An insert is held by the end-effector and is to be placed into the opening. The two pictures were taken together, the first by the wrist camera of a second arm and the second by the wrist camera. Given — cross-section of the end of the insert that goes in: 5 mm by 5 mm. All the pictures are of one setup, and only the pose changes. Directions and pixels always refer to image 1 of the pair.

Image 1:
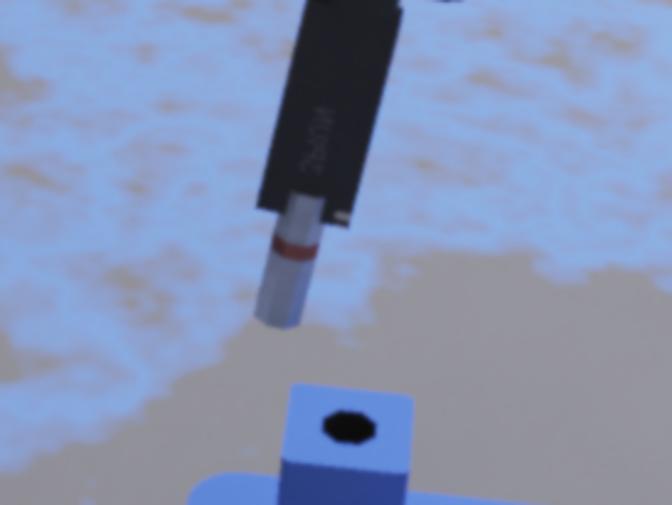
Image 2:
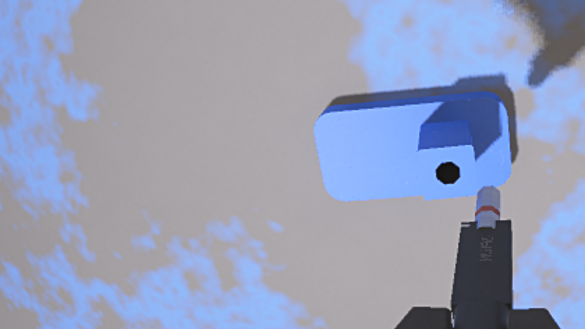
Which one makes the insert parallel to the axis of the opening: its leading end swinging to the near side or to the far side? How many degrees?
5° to the far side
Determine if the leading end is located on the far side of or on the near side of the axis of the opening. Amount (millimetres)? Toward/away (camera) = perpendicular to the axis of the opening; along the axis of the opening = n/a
0.9 mm to the far side
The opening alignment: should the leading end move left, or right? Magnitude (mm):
8.8 mm right
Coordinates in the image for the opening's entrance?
(349, 427)

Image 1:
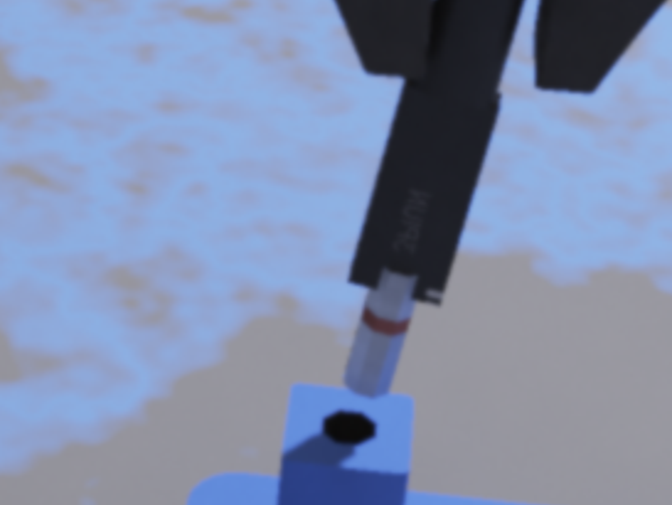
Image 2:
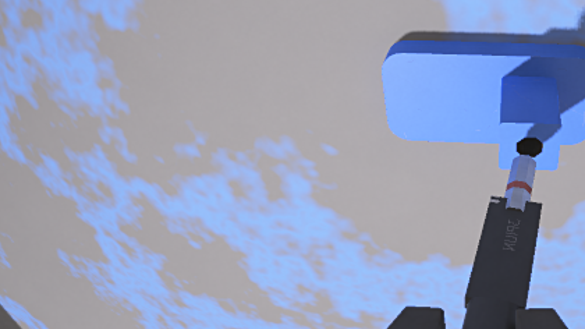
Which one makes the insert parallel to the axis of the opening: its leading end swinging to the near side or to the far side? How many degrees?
0°
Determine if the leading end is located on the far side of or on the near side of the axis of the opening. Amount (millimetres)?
0.9 mm to the near side
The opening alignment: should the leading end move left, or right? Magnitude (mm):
1.3 mm left
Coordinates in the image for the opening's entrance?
(349, 427)

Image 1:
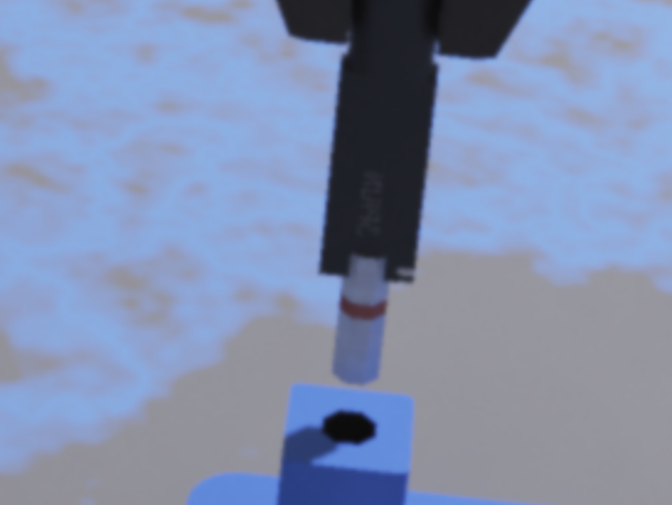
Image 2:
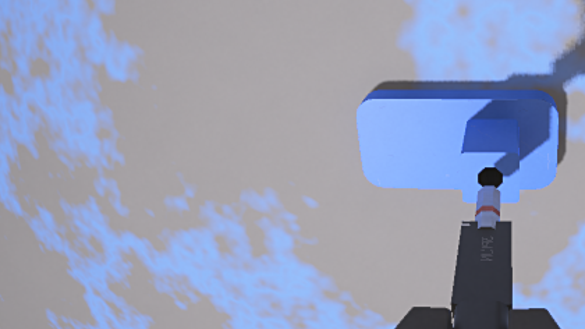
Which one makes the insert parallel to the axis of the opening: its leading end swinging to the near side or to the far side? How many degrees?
0°
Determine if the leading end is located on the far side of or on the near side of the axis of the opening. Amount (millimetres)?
0.0 mm
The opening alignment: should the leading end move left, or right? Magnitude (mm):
0.0 mm
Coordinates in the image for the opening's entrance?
(349, 427)

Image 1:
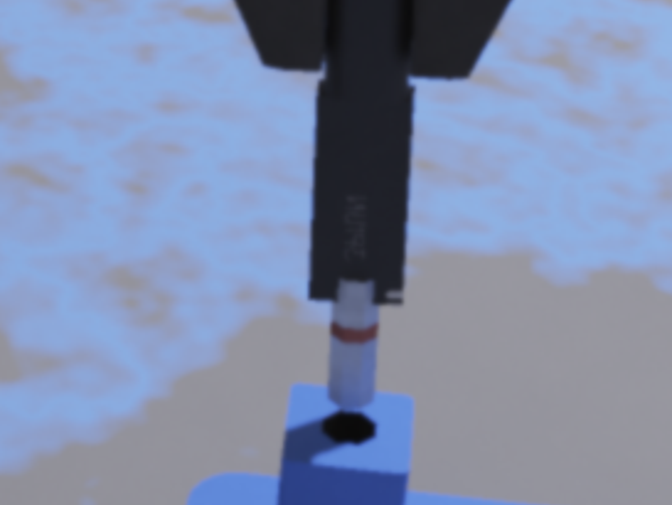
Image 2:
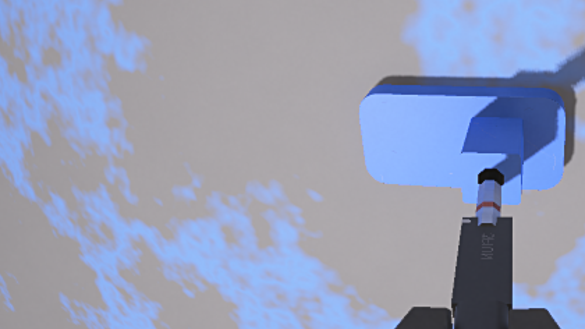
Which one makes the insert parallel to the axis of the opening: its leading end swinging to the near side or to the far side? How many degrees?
1° to the far side
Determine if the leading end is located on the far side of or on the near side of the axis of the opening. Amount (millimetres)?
0.3 mm to the far side
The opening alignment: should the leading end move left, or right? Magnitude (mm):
0.2 mm right
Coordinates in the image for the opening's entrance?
(349, 427)

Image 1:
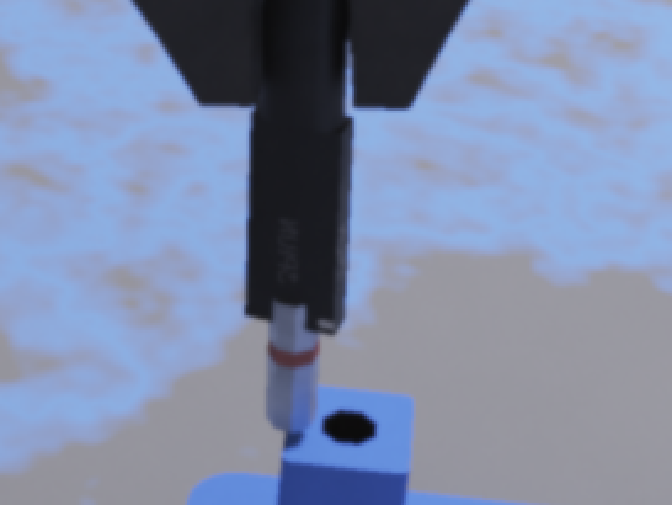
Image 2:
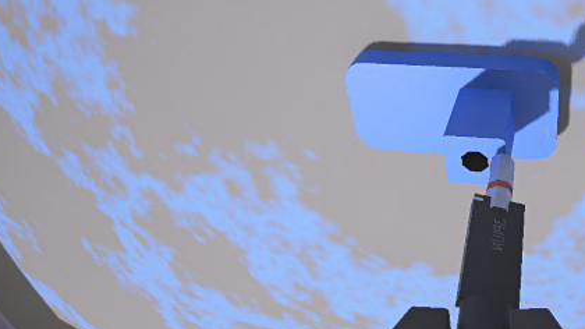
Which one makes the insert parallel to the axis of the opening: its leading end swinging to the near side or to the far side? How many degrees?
0°
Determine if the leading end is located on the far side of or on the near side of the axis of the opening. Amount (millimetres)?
1.6 mm to the near side
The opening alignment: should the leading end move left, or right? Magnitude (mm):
6.2 mm right
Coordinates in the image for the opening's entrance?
(349, 427)

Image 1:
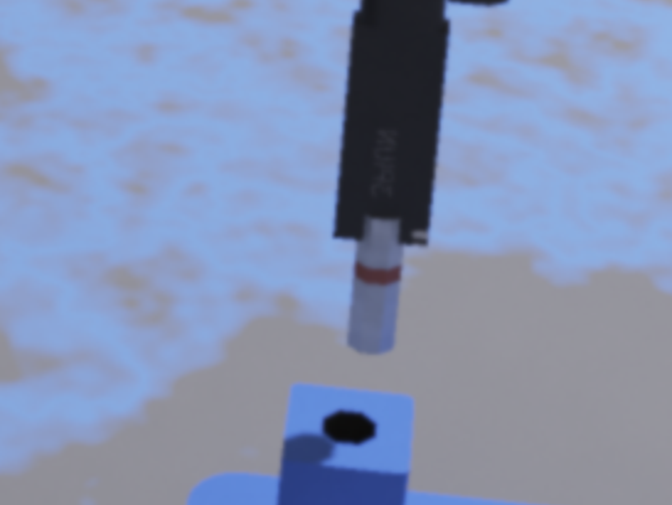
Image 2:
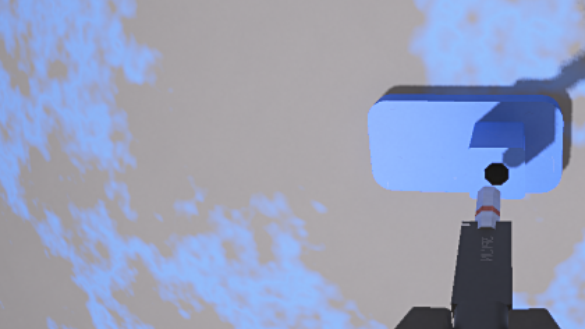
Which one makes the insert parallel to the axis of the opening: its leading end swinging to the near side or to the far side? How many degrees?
5° to the far side
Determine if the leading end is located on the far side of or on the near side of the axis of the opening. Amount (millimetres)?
0.2 mm to the far side
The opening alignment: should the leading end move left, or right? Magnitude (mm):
1.2 mm left
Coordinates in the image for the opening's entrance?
(349, 427)
